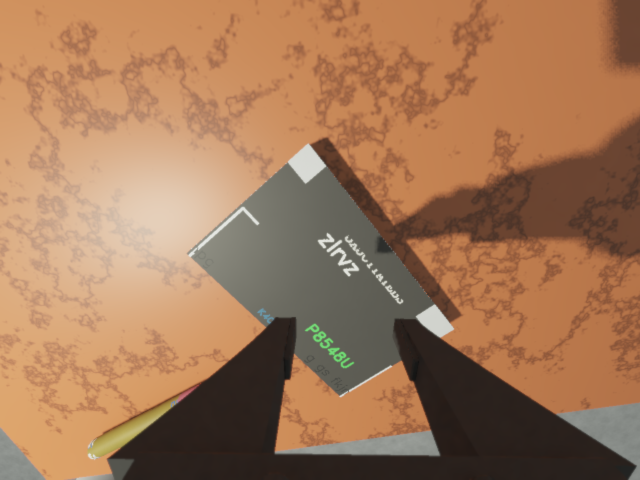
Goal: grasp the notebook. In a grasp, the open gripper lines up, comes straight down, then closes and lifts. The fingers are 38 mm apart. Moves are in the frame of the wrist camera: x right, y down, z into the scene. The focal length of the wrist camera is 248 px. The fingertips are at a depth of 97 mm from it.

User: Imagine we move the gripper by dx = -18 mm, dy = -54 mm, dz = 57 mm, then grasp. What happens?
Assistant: A finger hits the notebook on the way in.
